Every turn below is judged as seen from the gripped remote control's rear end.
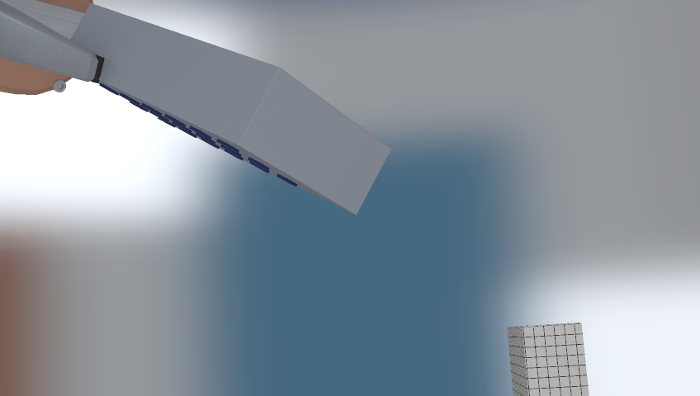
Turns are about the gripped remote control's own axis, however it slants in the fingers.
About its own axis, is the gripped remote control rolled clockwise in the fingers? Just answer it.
No
